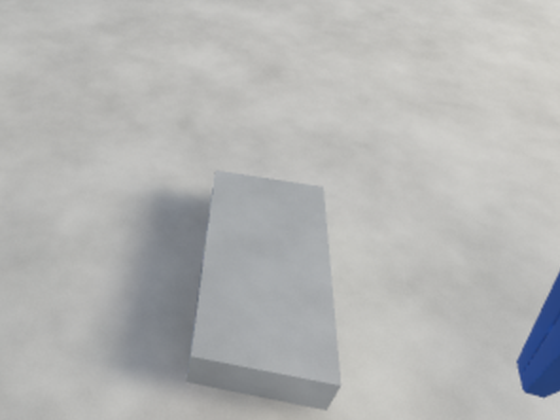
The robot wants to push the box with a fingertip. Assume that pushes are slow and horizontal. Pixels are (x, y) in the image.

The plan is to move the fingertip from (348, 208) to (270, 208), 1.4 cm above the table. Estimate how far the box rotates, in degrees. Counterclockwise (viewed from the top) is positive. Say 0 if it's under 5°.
21
